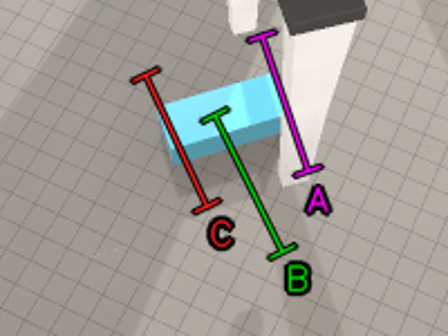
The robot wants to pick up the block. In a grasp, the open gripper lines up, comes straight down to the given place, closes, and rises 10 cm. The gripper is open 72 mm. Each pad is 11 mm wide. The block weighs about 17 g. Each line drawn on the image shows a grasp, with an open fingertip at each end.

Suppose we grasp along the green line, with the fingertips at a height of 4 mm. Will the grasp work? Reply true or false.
false
